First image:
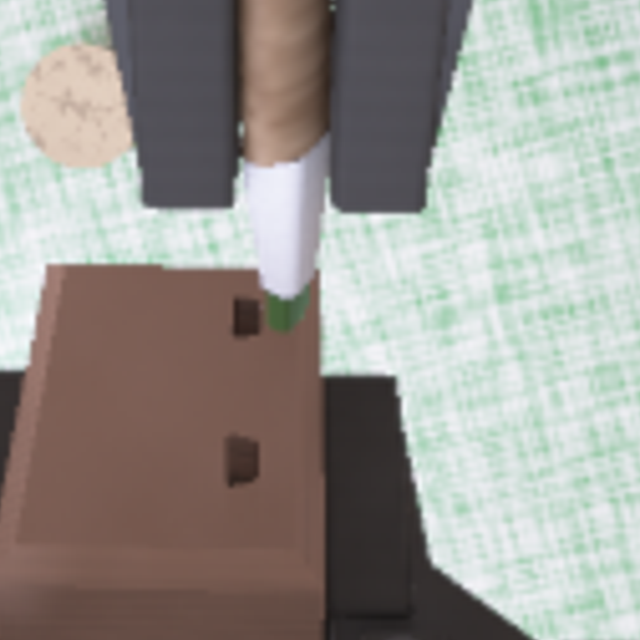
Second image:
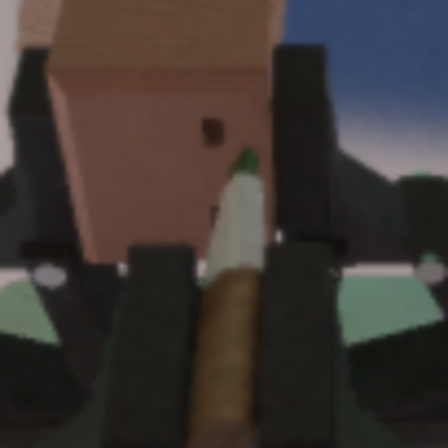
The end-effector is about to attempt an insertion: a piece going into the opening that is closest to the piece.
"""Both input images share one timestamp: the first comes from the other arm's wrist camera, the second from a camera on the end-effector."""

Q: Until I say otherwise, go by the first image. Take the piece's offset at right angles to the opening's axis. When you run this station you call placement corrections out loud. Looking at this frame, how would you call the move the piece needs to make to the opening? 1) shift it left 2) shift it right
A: 1

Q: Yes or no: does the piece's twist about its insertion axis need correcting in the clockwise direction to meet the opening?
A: No

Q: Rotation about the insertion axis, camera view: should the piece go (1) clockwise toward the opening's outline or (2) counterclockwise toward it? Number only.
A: 2

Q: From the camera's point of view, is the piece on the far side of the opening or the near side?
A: The near side

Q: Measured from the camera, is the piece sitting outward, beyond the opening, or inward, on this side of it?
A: Inward

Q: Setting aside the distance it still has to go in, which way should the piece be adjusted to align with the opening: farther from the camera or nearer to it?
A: Farther

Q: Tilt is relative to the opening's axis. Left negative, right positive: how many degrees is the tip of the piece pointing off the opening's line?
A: 2°

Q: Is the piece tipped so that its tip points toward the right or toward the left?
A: Its tip points toward the right.
